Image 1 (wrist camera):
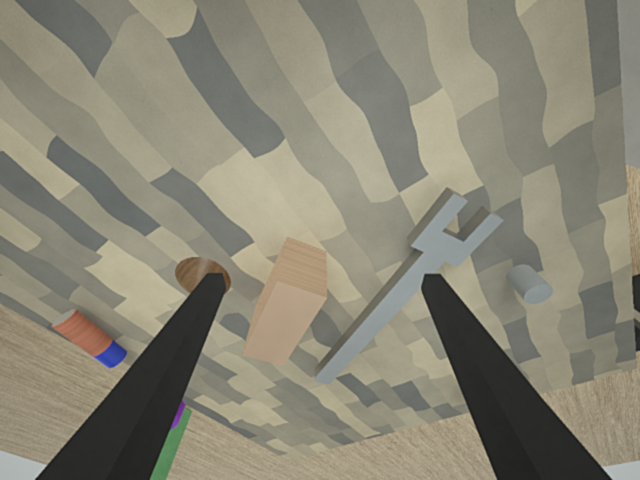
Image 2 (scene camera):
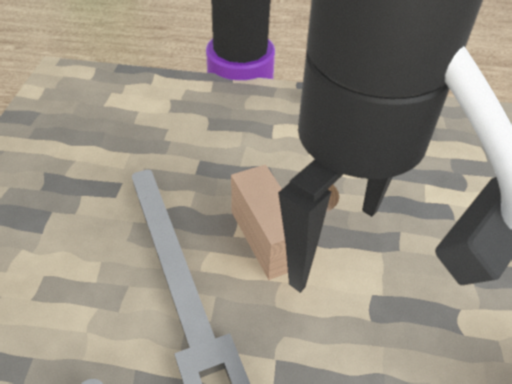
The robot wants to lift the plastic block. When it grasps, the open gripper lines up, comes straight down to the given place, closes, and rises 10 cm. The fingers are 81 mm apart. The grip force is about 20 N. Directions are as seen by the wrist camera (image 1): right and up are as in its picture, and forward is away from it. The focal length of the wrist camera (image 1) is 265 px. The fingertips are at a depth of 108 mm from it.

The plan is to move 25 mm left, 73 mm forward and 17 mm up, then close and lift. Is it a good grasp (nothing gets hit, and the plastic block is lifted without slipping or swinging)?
No

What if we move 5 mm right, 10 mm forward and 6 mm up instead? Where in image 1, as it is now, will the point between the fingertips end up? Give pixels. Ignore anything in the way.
[334, 263]

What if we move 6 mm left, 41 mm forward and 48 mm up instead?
[311, 184]
